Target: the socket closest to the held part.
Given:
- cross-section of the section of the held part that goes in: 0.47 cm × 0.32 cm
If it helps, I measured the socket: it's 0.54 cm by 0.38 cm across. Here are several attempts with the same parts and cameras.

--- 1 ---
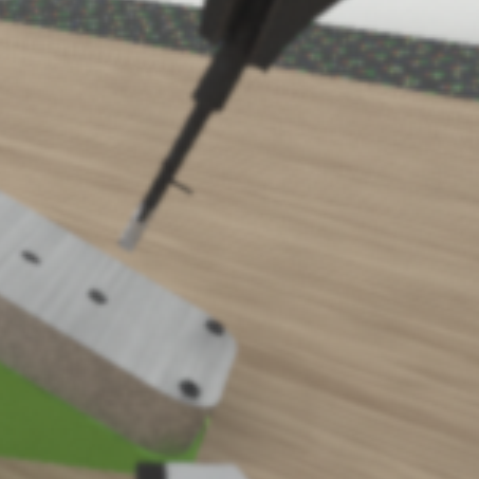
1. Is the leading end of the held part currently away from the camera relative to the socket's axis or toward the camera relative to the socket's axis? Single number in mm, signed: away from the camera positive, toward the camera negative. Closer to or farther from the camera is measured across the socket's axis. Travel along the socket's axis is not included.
0.0

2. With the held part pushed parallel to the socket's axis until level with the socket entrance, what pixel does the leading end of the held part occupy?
(97, 296)

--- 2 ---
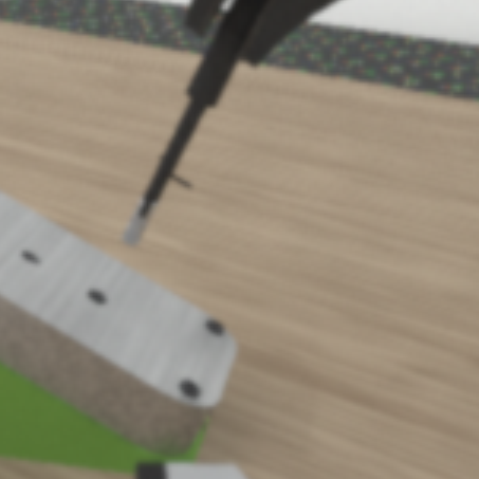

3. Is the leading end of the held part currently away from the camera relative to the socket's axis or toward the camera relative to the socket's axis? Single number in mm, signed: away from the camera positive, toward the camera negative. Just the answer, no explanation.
+4.2

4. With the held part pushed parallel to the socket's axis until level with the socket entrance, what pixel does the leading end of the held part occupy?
(102, 289)

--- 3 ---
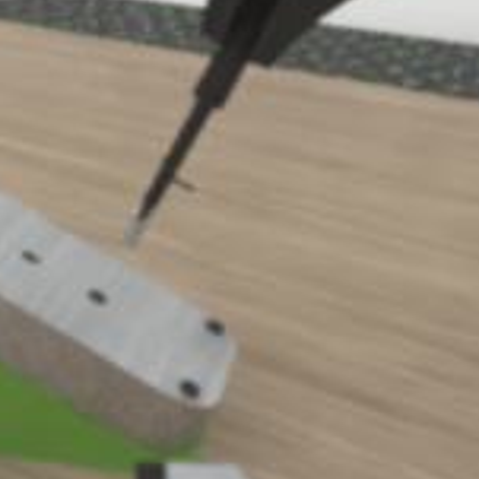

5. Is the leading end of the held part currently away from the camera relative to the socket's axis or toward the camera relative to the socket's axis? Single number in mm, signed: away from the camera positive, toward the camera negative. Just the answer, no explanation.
0.0

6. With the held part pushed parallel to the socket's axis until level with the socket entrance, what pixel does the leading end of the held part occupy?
(97, 296)
